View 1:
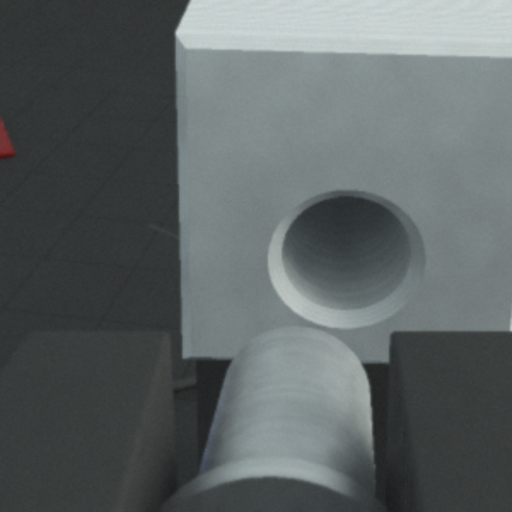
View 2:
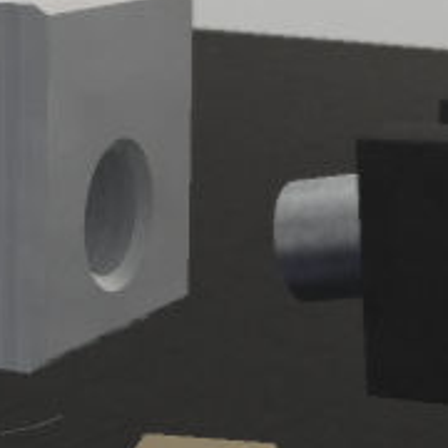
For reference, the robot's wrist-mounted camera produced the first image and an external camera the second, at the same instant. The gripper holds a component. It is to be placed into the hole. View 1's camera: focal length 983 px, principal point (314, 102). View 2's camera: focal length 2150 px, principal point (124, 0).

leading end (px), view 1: (296, 396)
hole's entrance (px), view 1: (346, 261)
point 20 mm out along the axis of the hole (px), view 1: (353, 382)
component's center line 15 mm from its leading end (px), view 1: (285, 498)
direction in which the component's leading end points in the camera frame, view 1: [0.03, -0.15, 0.99]
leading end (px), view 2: (301, 241)
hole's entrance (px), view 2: (119, 214)
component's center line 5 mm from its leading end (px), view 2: (347, 236)
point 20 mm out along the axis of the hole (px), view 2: (297, 233)
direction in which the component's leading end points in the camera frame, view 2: [-0.86, 0.15, 0.48]
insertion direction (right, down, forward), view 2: [-0.89, -0.05, 0.44]
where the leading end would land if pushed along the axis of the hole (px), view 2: (99, 219)
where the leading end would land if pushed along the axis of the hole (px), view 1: (300, 257)

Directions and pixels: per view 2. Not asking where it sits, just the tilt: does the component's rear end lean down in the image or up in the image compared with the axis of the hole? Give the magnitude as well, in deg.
up, 11°

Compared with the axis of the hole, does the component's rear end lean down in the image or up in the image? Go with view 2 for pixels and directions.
up

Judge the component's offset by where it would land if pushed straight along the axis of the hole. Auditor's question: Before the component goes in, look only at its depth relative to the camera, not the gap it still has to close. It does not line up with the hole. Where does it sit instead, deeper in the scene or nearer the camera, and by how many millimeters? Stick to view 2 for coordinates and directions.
Nearer the camera, 5 mm

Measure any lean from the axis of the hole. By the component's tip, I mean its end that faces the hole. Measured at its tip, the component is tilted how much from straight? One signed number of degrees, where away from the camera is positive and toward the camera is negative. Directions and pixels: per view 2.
+5°

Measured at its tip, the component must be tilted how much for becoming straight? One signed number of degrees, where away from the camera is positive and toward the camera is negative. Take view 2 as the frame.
-5°

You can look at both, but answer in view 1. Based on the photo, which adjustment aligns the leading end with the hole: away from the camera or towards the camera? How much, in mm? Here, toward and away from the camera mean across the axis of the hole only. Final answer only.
0 mm
